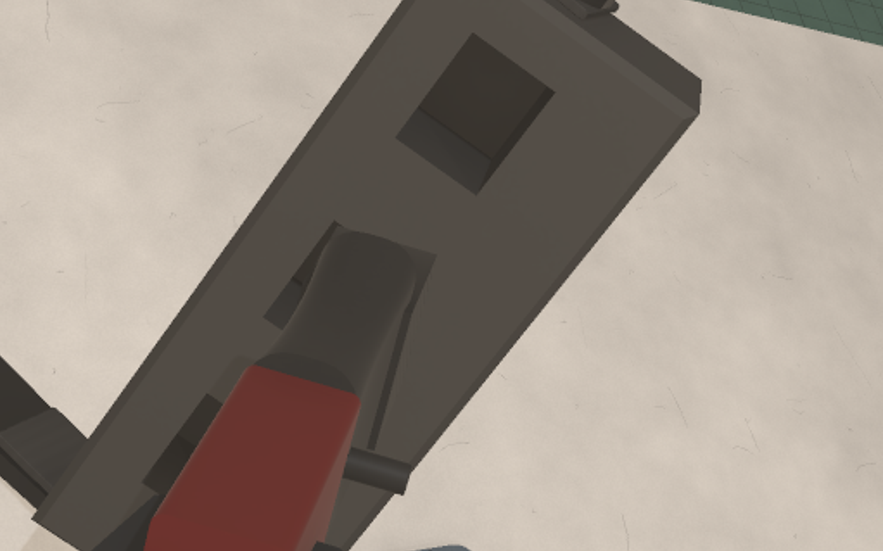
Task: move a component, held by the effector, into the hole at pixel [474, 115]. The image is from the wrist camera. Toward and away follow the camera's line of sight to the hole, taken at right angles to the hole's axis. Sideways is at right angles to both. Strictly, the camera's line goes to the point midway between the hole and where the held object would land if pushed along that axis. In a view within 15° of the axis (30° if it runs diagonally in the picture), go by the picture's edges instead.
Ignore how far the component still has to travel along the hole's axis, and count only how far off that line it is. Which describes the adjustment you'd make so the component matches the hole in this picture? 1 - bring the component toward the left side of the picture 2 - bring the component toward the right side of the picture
2

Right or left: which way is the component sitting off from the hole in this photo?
left

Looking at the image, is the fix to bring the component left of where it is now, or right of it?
The fix is to bring it right.

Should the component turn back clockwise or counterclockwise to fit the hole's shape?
clockwise

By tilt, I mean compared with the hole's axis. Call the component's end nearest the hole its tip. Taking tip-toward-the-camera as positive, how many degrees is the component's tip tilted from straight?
-2 degrees

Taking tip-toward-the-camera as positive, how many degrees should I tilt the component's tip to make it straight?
2 degrees

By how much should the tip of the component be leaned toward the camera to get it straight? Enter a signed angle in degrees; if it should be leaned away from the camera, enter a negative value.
2°

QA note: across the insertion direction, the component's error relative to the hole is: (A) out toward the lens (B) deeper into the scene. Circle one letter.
B

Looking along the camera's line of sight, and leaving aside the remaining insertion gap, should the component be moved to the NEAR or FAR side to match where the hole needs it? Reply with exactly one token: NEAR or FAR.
NEAR
